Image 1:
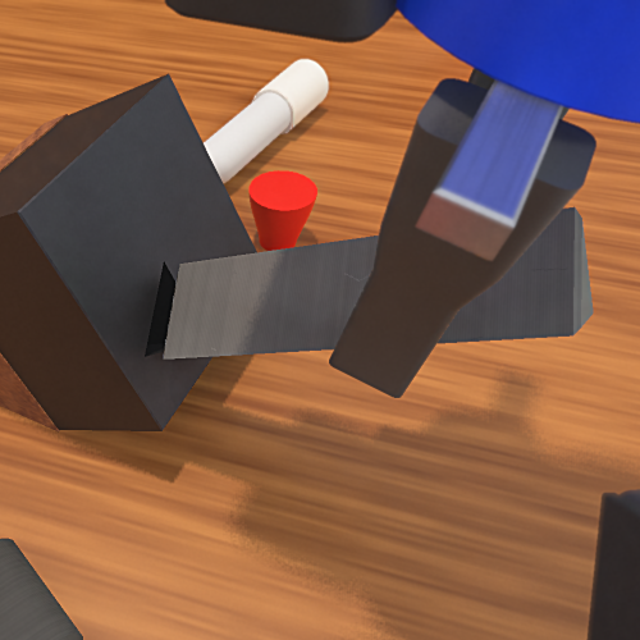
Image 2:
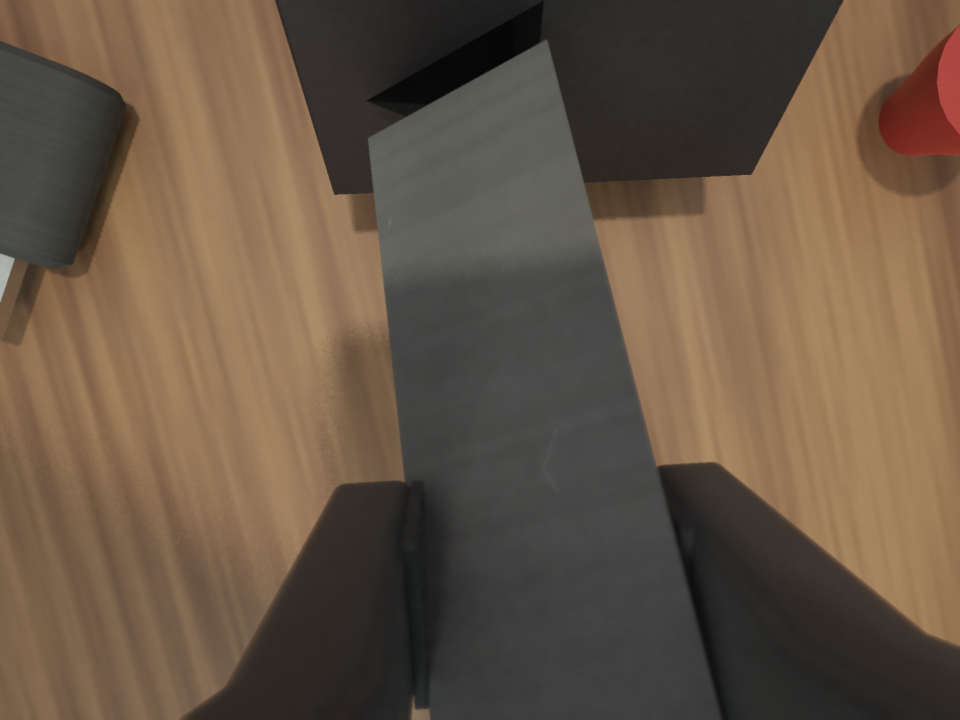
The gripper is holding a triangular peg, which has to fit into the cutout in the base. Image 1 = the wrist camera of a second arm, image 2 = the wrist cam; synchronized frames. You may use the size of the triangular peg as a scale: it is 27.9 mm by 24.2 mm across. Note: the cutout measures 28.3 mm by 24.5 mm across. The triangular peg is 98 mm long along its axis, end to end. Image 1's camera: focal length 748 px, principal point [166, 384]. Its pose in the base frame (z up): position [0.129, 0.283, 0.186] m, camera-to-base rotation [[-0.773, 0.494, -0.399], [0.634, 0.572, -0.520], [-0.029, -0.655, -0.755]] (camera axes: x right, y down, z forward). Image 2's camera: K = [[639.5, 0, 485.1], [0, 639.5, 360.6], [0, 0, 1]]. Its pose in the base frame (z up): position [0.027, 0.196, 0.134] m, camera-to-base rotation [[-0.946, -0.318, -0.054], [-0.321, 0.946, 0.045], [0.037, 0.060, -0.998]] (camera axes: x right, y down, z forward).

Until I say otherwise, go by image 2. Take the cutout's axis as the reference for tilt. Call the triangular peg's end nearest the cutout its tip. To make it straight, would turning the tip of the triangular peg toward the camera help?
No

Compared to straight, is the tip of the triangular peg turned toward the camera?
Yes

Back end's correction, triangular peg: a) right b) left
b

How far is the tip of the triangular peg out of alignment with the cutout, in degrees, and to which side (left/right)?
5 degrees, left

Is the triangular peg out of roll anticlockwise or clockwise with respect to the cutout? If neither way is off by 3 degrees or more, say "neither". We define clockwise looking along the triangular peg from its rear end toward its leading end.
neither

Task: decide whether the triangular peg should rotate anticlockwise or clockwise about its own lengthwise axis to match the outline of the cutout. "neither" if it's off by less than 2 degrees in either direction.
neither

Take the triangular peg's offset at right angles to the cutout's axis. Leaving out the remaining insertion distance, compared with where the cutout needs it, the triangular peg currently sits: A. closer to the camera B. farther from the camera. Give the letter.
B
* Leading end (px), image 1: [184, 322]
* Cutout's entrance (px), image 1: [173, 319]
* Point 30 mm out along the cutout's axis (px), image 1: [262, 308]
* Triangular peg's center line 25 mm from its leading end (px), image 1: [264, 315]
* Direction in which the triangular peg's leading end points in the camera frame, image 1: [-0.82, 0.03, 0.58]
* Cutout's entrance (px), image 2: [479, 95]
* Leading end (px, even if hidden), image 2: [479, 120]
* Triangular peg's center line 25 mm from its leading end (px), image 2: [508, 270]
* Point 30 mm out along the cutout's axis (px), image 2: [494, 267]
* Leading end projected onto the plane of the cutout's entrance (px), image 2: [478, 104]
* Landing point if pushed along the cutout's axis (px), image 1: [175, 323]
